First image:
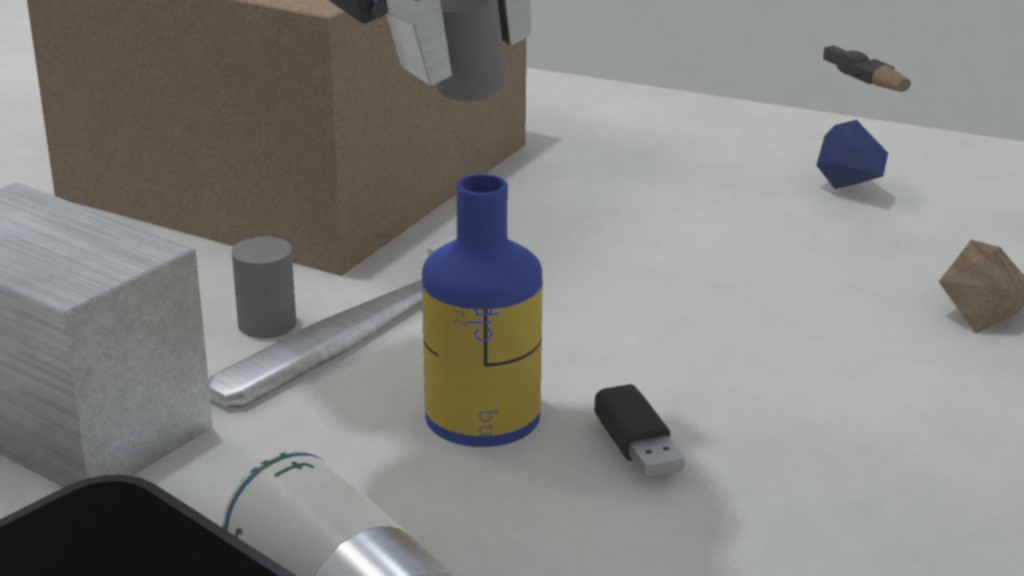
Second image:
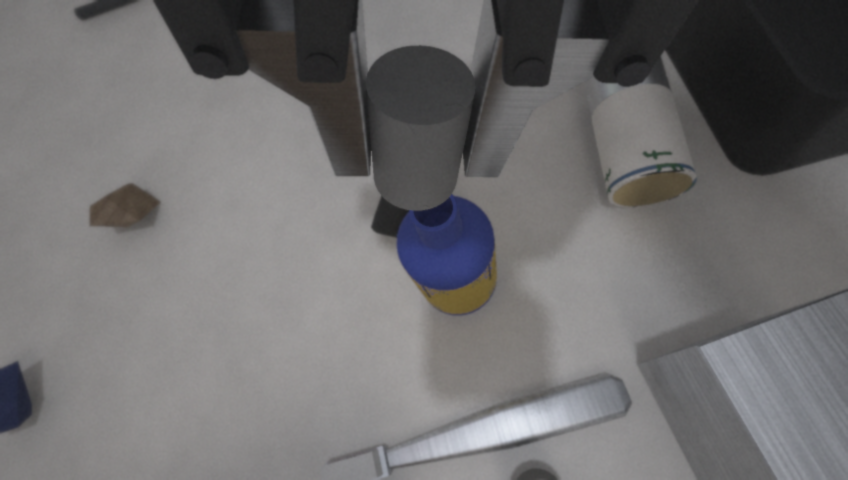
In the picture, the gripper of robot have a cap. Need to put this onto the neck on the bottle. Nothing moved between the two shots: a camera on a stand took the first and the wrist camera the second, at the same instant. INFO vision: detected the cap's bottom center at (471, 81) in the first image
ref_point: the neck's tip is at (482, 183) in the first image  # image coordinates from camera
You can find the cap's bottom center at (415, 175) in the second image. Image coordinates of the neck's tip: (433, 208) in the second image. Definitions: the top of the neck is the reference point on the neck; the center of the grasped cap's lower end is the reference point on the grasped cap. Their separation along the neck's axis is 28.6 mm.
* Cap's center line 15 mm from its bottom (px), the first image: (464, 34)
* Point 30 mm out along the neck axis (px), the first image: (481, 81)
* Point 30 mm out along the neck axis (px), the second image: (413, 154)
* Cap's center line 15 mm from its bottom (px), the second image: (418, 131)
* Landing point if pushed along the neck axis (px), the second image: (433, 222)
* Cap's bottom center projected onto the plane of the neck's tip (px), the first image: (472, 178)
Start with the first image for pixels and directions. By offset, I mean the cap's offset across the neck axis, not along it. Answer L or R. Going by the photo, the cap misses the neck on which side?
L
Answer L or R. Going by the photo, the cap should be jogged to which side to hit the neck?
R
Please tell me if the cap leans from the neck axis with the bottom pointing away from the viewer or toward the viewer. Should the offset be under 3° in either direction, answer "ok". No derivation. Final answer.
Away
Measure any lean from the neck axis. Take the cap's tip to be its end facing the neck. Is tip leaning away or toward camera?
away
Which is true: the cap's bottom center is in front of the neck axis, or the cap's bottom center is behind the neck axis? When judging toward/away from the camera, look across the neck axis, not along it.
Behind
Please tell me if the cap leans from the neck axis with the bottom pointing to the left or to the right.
Right
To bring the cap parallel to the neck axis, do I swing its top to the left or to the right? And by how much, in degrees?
6° right
